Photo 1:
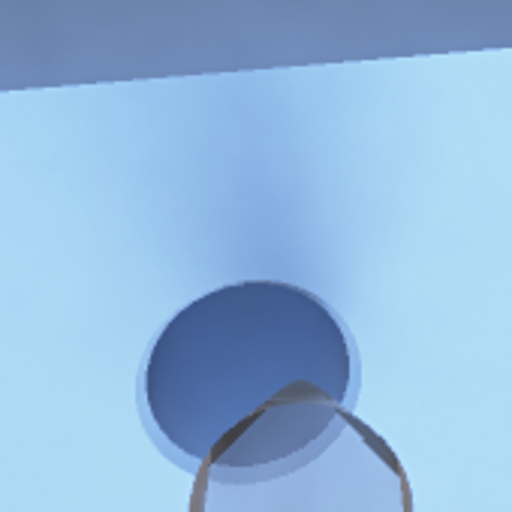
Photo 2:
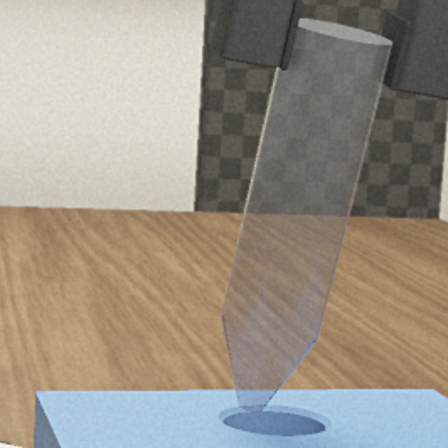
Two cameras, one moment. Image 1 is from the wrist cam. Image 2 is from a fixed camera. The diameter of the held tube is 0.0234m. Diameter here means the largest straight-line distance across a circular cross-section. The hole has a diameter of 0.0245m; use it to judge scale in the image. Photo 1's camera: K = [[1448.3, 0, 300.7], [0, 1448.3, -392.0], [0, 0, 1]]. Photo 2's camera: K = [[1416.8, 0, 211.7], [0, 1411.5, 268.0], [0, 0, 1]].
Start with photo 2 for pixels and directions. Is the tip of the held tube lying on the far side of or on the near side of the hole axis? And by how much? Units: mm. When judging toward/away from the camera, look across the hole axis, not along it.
Near side, 0.5 mm
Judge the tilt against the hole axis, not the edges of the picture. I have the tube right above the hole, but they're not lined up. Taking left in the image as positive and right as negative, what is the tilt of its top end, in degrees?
-9°
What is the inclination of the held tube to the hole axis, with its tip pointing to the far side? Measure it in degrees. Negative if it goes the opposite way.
8
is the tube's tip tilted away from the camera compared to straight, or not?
yes
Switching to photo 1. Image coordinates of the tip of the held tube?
[301, 404]
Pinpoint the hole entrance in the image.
[249, 383]
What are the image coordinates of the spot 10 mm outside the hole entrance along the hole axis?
[257, 445]
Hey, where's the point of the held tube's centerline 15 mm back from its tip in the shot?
[301, 481]
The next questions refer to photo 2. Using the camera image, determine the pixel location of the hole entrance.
[274, 419]
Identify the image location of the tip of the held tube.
[250, 406]
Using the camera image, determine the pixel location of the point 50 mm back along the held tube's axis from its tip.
[298, 207]
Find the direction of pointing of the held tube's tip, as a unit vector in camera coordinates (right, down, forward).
[-0.21, 0.93, 0.30]
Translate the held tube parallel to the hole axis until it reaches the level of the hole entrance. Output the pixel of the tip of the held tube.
[249, 418]
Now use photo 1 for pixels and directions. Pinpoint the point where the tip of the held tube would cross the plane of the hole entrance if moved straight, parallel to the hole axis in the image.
[298, 387]
